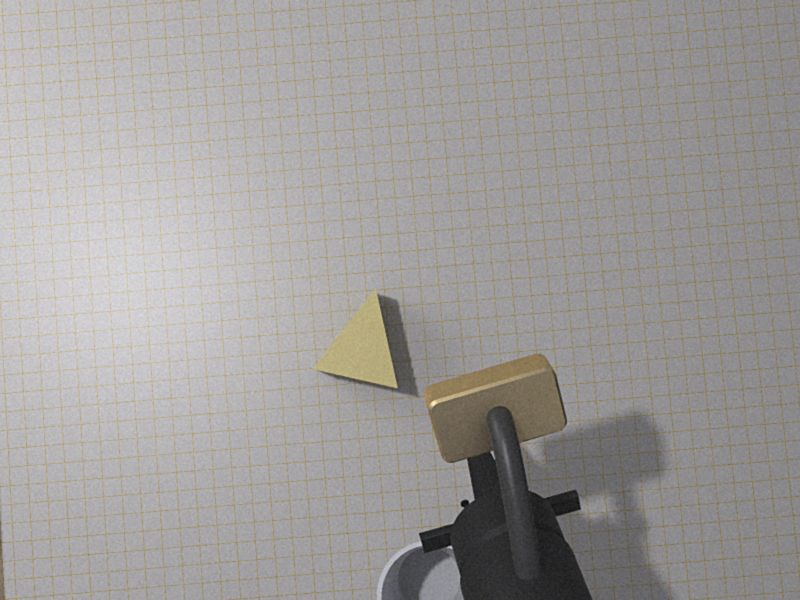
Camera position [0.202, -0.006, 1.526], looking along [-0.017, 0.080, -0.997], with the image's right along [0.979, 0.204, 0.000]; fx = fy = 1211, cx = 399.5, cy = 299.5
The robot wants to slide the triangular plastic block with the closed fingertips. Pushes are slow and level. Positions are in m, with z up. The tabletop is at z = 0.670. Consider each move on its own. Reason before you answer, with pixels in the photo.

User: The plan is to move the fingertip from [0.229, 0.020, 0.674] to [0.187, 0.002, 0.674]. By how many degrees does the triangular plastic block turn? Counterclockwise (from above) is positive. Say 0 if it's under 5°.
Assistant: Center of mass: [362, 349]
Path: [446, 369] to [382, 383]
Looking along the push, its line passes 0.026 m left of the center of mass.
Pushing on the left turns it clockwise.
Answer: -16

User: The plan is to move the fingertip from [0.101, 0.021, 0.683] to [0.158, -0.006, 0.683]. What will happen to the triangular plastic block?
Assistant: Center of mass: [362, 349]
Path: [267, 330] to [339, 386]
Looking along the push, its line passes 0.030 m right of the center of mass.
Pushing on the right turns it counterclockwise.
Answer: It slides, and turns counterclockwise by about 30° (seen from above).
